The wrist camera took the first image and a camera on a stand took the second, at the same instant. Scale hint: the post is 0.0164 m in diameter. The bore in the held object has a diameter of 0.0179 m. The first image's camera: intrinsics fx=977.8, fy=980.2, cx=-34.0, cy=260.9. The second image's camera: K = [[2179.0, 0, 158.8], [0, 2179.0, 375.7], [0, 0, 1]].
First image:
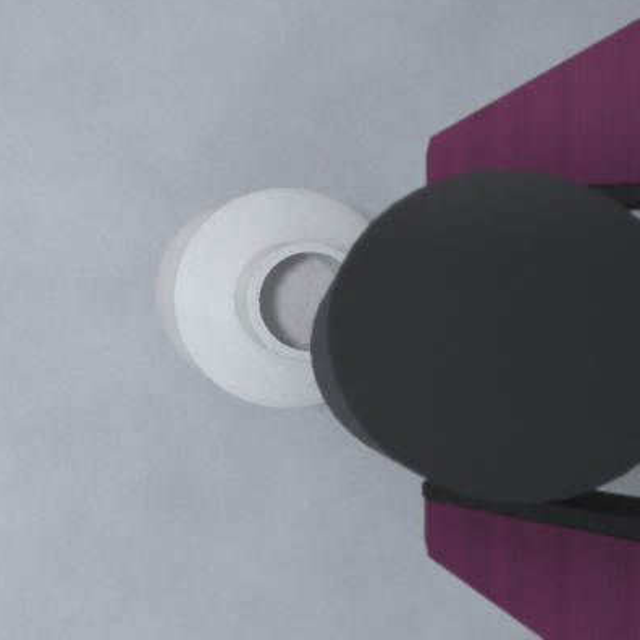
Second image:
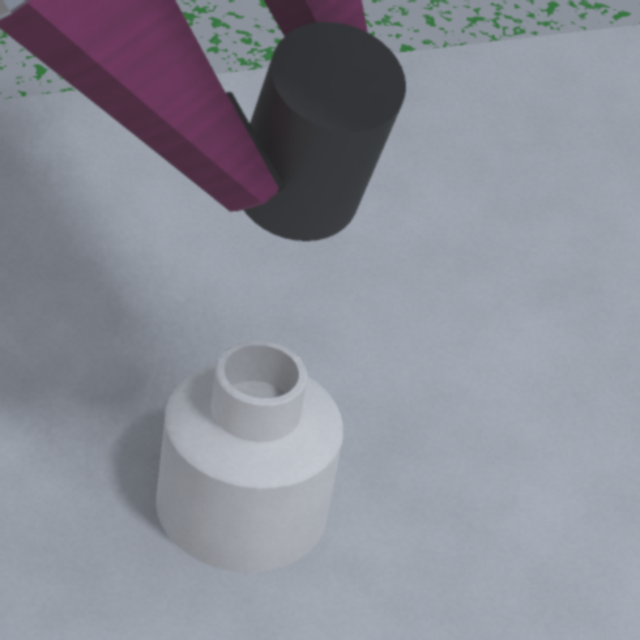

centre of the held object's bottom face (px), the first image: (431, 350)
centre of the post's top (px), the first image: (309, 301)
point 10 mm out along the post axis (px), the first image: (331, 305)
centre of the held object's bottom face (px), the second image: (295, 188)
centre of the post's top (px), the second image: (261, 371)
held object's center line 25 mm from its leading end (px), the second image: (331, 95)
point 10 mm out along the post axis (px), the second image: (267, 330)
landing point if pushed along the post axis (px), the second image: (269, 362)
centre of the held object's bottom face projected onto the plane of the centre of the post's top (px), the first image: (312, 323)
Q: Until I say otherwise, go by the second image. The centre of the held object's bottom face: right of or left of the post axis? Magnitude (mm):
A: right, 1 mm
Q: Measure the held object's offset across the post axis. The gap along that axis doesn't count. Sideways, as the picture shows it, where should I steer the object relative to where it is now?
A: Further left
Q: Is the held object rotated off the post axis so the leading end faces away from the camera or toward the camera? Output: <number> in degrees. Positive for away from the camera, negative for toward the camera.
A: 13
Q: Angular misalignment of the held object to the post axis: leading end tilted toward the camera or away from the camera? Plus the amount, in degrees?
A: away, 13°
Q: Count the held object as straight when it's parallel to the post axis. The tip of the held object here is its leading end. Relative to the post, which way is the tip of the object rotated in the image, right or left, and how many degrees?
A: Left, 8 degrees
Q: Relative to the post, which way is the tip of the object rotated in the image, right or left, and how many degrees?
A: Left, 8 degrees
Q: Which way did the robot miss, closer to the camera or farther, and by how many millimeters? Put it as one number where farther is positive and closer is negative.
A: +3 mm
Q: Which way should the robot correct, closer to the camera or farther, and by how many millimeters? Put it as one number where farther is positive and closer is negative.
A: -3 mm
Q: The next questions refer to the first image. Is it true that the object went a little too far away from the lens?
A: Yes
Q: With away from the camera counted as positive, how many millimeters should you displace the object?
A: -1 mm
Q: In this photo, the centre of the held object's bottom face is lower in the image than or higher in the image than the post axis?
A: lower
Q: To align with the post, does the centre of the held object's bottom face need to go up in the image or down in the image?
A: up
